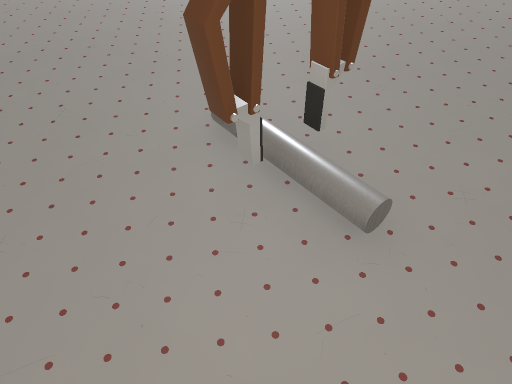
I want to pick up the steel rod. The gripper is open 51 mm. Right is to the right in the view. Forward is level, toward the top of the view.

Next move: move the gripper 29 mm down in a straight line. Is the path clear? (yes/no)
no
